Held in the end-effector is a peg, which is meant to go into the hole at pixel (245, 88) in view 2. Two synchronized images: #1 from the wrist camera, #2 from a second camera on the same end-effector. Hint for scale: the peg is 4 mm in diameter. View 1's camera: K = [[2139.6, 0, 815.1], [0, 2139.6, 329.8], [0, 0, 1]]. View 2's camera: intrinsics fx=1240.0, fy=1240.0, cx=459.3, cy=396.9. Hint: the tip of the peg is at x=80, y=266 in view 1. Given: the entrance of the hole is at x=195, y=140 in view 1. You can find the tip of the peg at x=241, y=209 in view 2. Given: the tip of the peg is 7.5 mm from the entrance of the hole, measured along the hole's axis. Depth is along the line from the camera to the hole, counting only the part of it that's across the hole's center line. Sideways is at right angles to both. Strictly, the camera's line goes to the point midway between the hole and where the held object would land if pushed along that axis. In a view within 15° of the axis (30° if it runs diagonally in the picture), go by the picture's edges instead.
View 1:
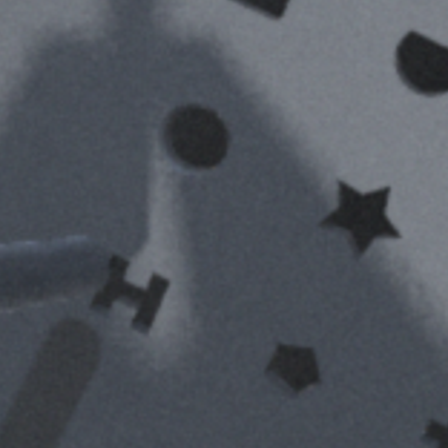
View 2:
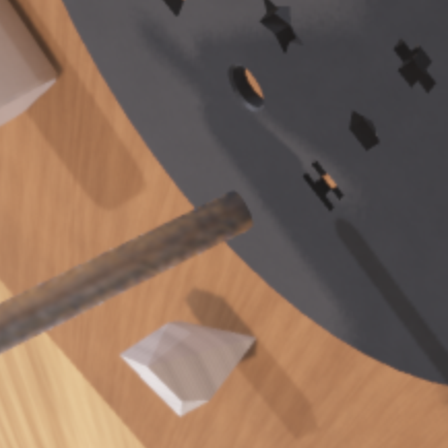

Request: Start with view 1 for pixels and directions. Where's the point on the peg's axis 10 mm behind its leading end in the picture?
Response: x=23, y=275
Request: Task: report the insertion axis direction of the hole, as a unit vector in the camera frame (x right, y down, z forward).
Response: [0.00, -0.23, 0.97]
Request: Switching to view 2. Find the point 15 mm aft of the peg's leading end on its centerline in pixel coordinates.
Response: x=102, y=278
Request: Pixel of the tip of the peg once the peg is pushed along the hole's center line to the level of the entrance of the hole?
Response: x=298, y=171
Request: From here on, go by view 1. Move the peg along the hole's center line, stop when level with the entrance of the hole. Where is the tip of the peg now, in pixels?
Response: x=116, y=245
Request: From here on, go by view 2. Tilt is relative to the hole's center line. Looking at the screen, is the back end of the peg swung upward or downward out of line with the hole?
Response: upward
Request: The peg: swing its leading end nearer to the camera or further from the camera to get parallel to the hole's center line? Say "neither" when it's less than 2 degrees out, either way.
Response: Further
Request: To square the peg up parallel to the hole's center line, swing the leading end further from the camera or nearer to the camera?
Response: Further
